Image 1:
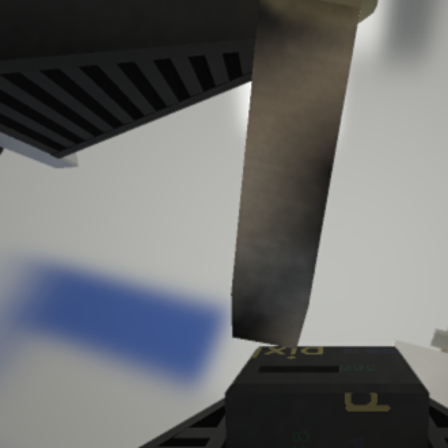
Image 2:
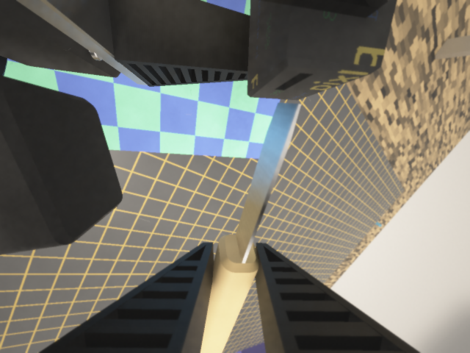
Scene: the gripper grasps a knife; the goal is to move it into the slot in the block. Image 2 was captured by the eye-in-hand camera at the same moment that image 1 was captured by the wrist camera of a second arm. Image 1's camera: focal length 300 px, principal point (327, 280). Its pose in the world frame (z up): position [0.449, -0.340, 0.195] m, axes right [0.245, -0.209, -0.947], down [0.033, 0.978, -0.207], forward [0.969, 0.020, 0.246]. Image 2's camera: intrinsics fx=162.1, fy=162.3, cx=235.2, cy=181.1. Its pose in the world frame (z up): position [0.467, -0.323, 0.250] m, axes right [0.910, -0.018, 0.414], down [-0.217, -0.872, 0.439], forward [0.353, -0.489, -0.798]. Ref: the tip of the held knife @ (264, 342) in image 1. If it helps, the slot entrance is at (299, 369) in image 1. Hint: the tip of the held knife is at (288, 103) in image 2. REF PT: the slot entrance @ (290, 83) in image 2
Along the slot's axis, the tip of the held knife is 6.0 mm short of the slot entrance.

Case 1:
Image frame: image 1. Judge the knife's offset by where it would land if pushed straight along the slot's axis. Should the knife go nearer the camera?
No

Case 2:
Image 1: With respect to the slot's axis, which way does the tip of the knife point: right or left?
Left

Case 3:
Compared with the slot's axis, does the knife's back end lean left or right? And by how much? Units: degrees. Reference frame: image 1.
Right, 9°

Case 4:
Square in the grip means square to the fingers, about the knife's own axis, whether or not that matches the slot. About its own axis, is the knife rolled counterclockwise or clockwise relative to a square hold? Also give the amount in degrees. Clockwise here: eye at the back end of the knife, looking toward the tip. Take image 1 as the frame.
Clockwise, 10°

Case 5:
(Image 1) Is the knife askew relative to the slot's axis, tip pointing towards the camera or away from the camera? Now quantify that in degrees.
Away, 12°

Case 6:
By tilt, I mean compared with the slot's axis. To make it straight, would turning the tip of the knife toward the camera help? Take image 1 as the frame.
Yes

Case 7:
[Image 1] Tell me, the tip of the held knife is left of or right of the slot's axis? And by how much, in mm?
Left, 6 mm

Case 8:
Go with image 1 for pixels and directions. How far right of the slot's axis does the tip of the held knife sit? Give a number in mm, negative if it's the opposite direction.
-6

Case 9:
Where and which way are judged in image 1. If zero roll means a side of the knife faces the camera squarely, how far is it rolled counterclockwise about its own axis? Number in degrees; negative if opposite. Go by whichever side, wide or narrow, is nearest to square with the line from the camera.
-10
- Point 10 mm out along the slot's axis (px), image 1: (298, 316)
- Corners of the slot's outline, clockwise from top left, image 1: (260, 366), (339, 365), (340, 372), (256, 372)
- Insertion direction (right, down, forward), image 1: [0.00, 1.00, 0.10]
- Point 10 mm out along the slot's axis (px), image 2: (286, 122)
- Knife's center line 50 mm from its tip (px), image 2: (239, 249)
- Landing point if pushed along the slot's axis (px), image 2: (291, 75)
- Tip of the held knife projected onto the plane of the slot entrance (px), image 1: (265, 375)

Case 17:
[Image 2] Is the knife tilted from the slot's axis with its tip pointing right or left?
Right

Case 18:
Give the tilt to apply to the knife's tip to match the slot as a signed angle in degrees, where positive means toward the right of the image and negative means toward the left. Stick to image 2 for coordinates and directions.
-14°
